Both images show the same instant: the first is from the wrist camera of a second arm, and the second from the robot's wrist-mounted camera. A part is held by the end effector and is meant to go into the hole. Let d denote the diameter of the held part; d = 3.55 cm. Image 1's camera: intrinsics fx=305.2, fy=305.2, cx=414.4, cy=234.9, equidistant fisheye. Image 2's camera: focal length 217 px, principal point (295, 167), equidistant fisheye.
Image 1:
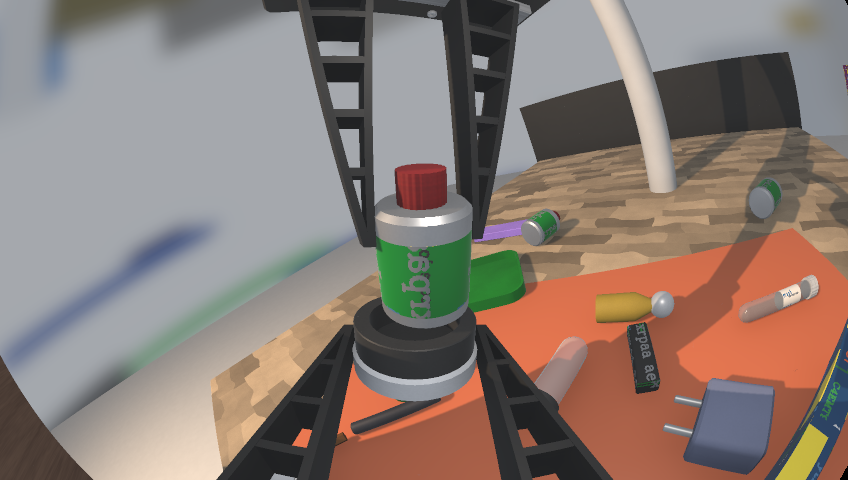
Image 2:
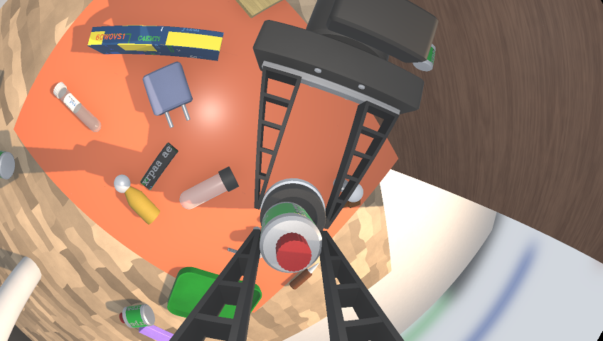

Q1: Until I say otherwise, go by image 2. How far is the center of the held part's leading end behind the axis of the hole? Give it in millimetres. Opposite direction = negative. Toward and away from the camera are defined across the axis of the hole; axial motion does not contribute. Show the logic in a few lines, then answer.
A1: Image 2: leading end at (285, 224), hole at (292, 219)
Image 1: leading end at (425, 303), hole at (414, 316)
Let g be the gap along the axis, d the offset away from image 2's camera, and s the offset to the right in image 2
s ≈ -5.1 mm
In image 2 it looks 3.4 mm out along the axis: 0.44 g + 0.9 d + 0.03 s = 3.4
In image 1 it looks 5.3 mm out along the axis: 0.88 g + 0.45 d - 0.13 s = 5.3
Solving: g = 4.3 mm, d = 1.8 mm
Answer: 1.8
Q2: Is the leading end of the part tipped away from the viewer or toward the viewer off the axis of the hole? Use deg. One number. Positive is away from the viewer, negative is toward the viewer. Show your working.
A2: Leading end at (285, 224)
50 mm back along its center line: (292, 251)
If it were straight, that would be at (283, 265)
The difference has a component of 13.1 px toward the viewer
At about 1.48 px/mm, that's 13.1 / 1.48 = 8.9 mm
Its back end leans asin(8.9 / 50) = 10° that way, so its leading end points away from the viewer
Answer: 10
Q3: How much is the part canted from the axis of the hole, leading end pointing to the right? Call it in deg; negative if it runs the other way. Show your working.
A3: Leading end at (285, 224)
50 mm back along its center line: (292, 251)
If it were straight, that would be at (283, 265)
The difference has a component of 9.2 px to the right
At about 1.89 px/mm, that's 9.2 / 1.89 = 4.9 mm
Its back end leans asin(4.9 / 50) = 6° that way, so its leading end points to the left
Answer: -6
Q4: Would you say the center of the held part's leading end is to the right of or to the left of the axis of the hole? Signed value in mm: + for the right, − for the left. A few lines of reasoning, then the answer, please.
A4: Leading end at (285, 224), hole at (292, 219)
Gap along the axis ≈ 4.3 mm
Pushed straight in, it lands at (286, 221)
Its miss has a component of 6.8 px to the left
Scale that way ≈ 1.32 px/mm
Offset = 6.8 / 1.32 = 5.2 mm
Answer: -5.2
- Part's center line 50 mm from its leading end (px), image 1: (421, 185)
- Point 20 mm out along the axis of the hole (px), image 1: (414, 270)
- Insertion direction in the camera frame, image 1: [0.00, 0.97, 0.22]
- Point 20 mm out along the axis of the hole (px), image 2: (292, 232)
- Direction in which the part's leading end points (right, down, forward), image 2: [-0.11, -0.03, 0.99]
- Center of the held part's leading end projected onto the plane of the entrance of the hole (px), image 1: (425, 312)
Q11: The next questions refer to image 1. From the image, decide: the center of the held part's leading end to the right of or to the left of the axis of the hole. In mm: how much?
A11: Right, 4.3 mm
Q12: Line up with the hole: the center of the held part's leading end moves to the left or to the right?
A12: Left
